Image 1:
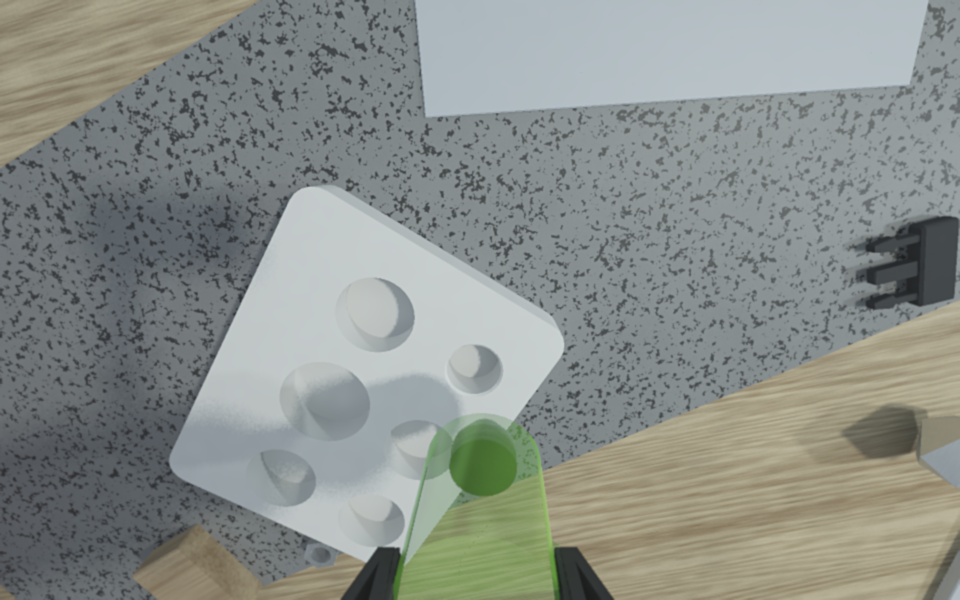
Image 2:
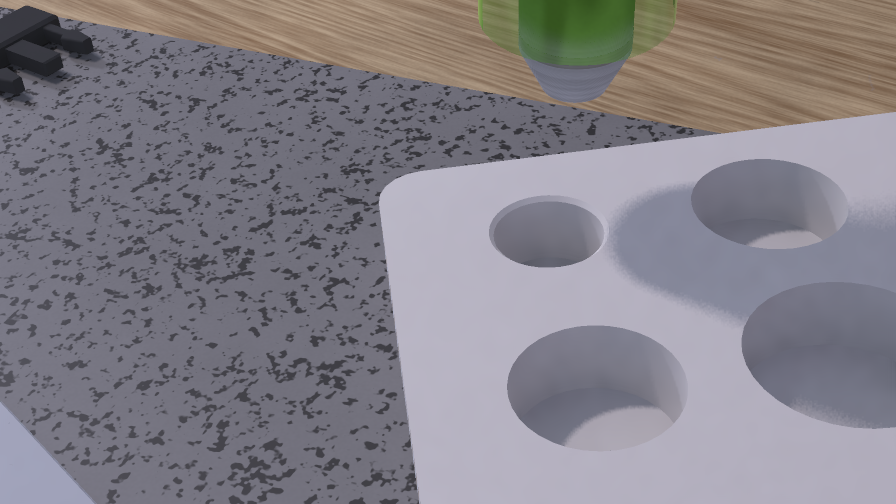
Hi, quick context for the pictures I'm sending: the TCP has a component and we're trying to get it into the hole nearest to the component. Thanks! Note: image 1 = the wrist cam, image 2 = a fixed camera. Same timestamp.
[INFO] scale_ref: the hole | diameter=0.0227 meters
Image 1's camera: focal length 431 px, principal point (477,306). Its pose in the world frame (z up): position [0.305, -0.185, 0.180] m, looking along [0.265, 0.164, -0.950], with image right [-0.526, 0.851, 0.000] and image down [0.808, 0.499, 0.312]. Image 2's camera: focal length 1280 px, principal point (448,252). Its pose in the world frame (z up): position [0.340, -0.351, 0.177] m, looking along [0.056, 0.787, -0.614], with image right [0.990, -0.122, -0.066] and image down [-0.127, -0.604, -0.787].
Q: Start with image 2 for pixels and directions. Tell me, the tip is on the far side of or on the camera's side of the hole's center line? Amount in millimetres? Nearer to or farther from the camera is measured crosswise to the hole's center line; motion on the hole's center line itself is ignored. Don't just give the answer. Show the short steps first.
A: Image 2: tip at (574,84), hole at (548,230)
Image 1: tip at (484,433), hole at (473,371)
Let g be the gap along the axis, d the offset away from image 2's camera, and s the offset to the right in image 2
s ≈ 5.5 mm
In image 2 it looks 28.7 mm out along the axis: 0.8 g + 0.6 d - 0.01 s = 28.7
In image 1 it looks 4.4 mm across the axis (right is positive): 0.75 d - 0.66 s = 4.4
Solving: g = 27.9 mm, d = 10.7 mm
=> Far side, 10.7 mm

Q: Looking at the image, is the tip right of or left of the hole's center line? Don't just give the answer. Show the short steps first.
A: Tip at (574,84), hole at (548,230)
Gap along the axis ≈ 27.9 mm
Pushed straight in, it lands at (574,199)
Its miss has a component of 26.7 px right
Scale that way ≈ 4.82 px/mm
Offset = 26.7 / 4.82 = 5.5 mm
=> Right
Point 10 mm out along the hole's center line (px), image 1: (473,382)
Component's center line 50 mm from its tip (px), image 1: (478,549)
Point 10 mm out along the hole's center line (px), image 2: (547,190)
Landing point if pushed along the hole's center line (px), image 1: (483,395)

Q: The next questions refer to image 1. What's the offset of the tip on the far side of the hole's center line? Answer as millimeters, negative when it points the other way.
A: 11.3

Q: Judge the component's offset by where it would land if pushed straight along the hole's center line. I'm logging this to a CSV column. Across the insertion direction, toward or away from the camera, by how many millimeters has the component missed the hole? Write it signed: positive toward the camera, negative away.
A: -11.3

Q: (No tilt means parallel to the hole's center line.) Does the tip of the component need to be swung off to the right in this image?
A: No.

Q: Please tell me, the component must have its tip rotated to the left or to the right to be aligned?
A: To the left.
